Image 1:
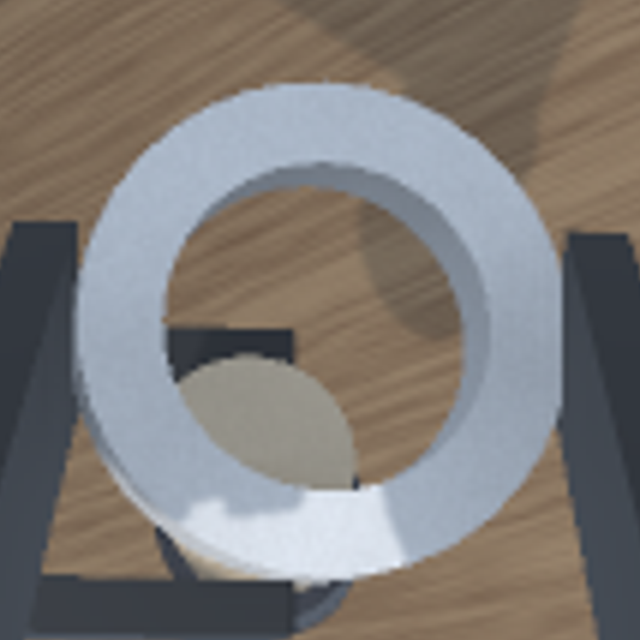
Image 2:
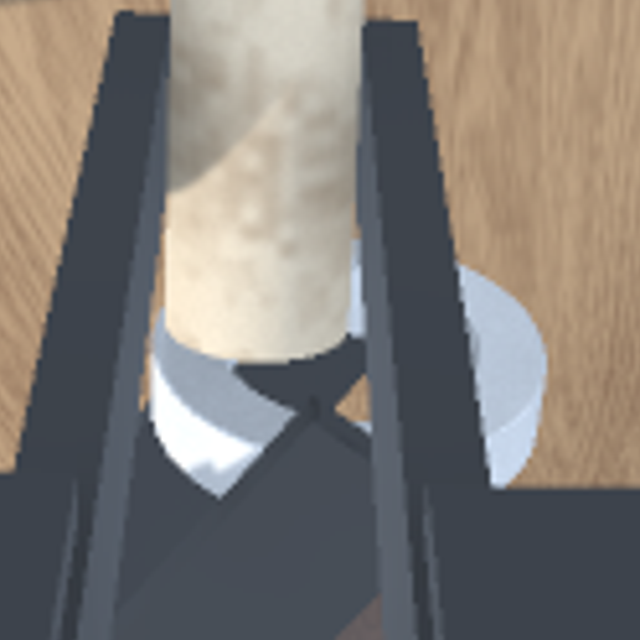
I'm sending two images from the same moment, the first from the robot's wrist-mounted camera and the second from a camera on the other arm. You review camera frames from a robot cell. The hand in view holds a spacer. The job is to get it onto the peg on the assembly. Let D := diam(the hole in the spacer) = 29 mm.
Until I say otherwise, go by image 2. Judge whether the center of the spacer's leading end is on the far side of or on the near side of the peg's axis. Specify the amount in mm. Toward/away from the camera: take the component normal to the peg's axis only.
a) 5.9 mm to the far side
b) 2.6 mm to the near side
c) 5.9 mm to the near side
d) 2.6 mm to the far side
a
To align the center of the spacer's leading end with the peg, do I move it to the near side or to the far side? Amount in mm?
near side, 5.9 mm
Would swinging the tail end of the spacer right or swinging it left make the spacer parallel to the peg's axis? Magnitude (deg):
right, 1 degree
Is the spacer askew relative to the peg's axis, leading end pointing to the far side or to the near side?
near side
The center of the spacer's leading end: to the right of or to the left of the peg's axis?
right
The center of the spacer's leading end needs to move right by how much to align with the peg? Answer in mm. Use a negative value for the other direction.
-10.2
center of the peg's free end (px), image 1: (248, 461)
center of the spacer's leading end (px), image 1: (310, 341)
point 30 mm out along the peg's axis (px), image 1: (237, 411)
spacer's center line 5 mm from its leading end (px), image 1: (320, 332)
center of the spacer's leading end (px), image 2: (350, 341)
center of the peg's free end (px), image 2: (256, 323)
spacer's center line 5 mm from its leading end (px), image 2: (347, 378)
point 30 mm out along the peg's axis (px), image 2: (249, 565)
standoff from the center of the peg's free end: 4.3 mm
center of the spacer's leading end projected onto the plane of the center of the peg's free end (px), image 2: (352, 305)
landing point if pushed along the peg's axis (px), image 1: (310, 350)
